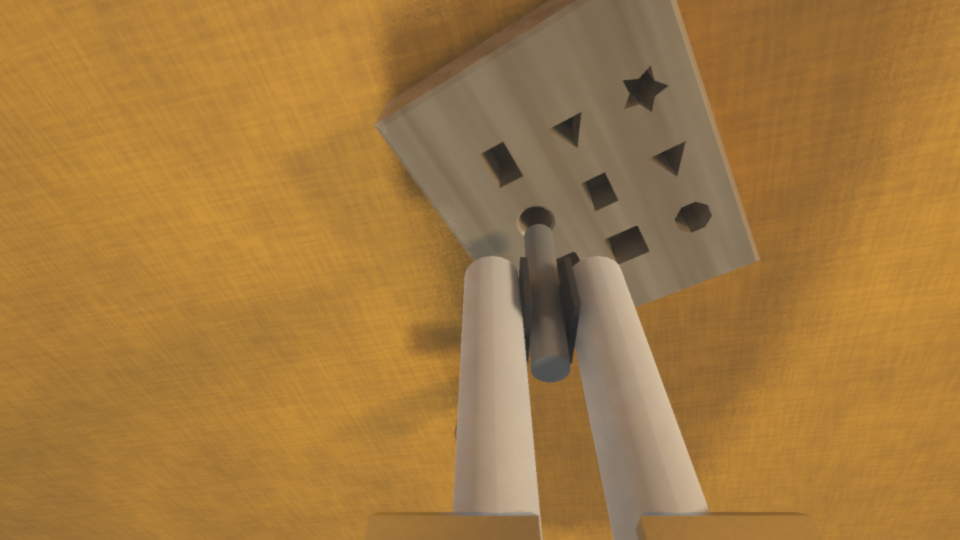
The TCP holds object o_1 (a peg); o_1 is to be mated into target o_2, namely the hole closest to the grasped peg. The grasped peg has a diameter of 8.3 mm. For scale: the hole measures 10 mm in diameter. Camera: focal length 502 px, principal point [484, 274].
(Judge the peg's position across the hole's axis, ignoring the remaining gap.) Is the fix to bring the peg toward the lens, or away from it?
Toward the lens, 0.7 mm.
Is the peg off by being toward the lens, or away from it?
Away from the lens, 0.7 mm.
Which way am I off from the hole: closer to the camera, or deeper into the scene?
Deeper into the scene.
